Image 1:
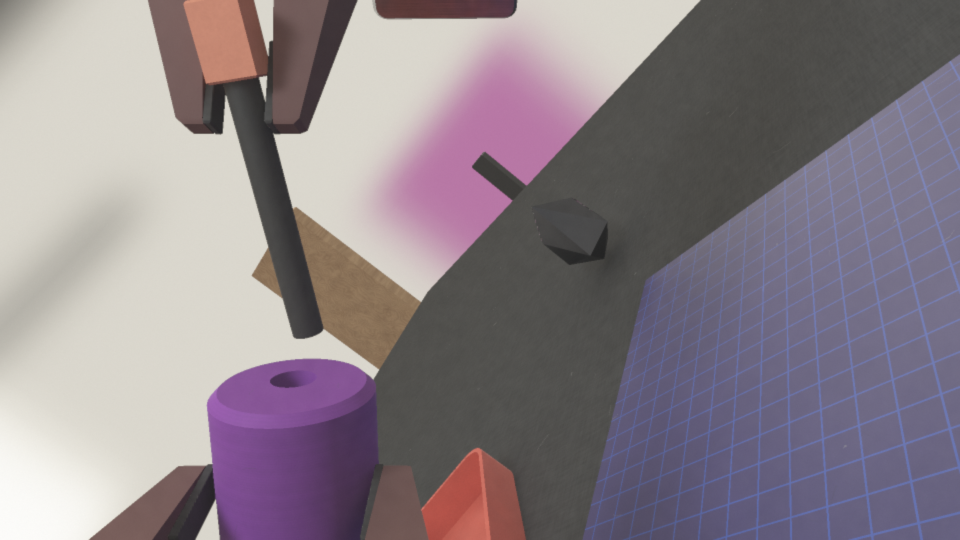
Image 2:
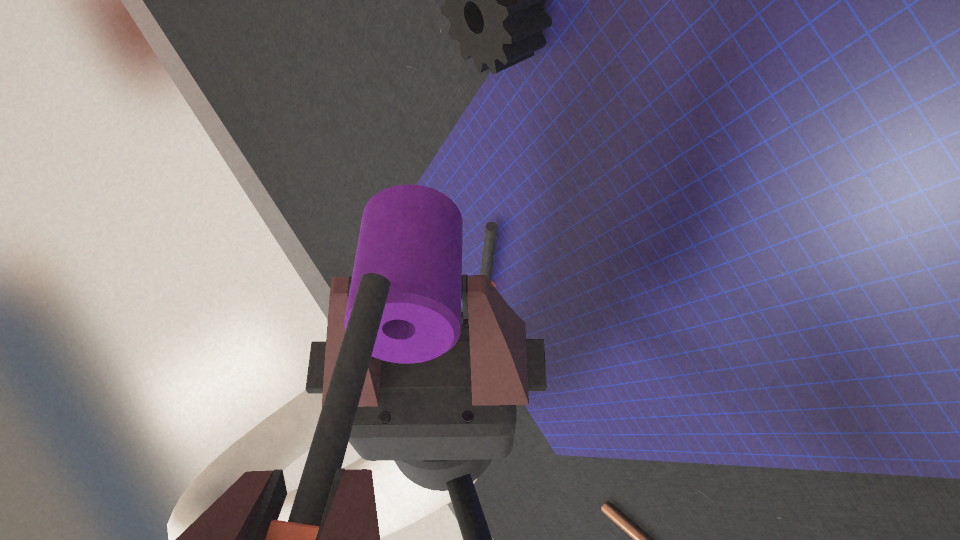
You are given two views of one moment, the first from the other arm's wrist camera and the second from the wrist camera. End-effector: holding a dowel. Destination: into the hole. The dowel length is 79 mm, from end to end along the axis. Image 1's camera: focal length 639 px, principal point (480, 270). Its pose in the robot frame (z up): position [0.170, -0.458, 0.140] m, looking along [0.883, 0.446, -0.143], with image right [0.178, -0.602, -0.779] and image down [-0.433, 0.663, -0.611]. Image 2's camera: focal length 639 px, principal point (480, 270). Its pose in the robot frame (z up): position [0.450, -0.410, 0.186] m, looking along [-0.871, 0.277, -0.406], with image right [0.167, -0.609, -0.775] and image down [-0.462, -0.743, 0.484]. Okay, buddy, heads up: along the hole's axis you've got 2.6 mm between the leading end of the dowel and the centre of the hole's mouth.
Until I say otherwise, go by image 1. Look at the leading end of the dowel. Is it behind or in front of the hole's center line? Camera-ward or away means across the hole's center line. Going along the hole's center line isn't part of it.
behind
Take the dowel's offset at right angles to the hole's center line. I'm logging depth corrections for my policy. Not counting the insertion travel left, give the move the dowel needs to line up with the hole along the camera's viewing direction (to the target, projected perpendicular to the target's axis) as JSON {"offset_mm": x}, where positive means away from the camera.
{"offset_mm": -24.6}
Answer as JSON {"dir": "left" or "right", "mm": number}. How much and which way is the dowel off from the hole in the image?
{"dir": "right", "mm": 4.0}
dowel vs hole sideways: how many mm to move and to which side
4.0 mm, left
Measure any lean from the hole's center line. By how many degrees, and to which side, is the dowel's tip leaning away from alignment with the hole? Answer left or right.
10 degrees, right
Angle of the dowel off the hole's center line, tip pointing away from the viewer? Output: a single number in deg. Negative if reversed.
5
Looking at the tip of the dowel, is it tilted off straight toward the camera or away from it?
Away
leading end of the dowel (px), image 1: (308, 332)
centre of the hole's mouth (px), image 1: (293, 378)
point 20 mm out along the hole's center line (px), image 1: (287, 289)
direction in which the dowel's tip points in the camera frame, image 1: [0.15, 0.93, 0.33]
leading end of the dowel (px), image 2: (375, 281)
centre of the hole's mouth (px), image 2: (398, 329)
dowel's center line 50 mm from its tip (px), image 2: (321, 471)
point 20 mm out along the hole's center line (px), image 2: (393, 389)
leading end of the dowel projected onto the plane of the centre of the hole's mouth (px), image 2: (376, 274)
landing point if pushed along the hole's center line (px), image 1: (309, 342)
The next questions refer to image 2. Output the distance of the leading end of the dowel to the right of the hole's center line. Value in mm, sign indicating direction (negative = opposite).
-7.8
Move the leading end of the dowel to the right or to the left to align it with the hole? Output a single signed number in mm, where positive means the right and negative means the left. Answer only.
7.8
